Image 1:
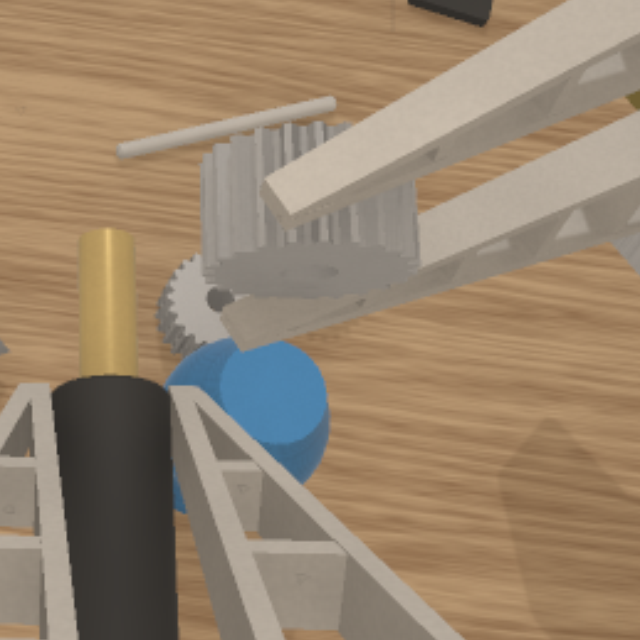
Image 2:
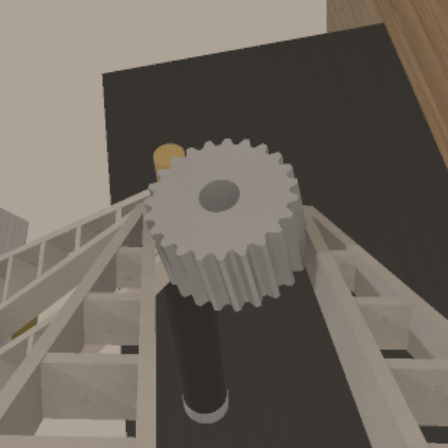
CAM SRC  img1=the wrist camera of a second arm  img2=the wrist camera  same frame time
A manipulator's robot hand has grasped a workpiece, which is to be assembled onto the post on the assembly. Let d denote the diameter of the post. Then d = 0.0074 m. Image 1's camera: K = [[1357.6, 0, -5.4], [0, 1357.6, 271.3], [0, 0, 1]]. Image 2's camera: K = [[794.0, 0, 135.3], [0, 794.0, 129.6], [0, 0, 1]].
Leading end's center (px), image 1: (309, 273)
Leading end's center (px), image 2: (235, 247)
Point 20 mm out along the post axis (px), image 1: (104, 107)

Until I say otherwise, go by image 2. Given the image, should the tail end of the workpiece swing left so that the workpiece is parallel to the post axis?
No

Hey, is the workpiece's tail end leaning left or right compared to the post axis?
Left
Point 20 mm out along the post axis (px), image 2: (159, 91)
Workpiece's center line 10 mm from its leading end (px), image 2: (225, 217)
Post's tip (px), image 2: (168, 155)

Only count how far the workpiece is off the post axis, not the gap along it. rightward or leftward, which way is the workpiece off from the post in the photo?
rightward

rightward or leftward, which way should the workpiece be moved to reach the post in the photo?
leftward
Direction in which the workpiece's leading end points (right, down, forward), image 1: [-0.02, 0.96, -0.28]
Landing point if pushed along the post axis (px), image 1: (310, 287)
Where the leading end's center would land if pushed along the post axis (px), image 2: (235, 254)
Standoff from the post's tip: 2.2 mm
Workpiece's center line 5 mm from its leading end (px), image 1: (308, 238)
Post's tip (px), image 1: (106, 241)

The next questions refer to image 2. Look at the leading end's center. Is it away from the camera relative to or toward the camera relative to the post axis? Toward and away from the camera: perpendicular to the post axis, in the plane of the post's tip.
Toward

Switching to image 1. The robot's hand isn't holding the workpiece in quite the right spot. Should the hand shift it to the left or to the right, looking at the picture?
It should shift it to the left.

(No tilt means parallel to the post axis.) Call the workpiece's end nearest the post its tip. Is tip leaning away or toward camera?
away

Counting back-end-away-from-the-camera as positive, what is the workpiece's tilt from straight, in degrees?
-8 degrees
